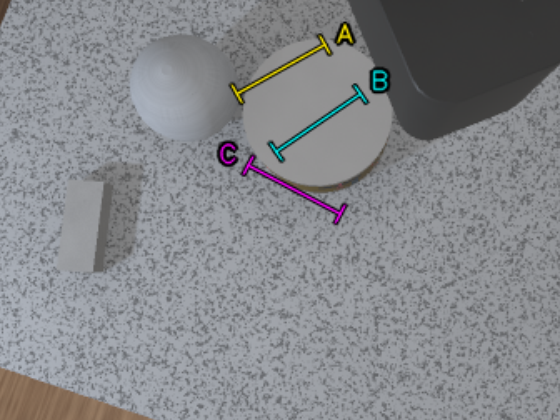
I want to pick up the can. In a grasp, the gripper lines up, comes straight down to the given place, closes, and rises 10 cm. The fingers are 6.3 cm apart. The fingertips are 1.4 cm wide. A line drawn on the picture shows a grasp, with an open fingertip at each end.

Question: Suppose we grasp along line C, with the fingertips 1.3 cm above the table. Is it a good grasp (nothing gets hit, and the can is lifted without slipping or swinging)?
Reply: No
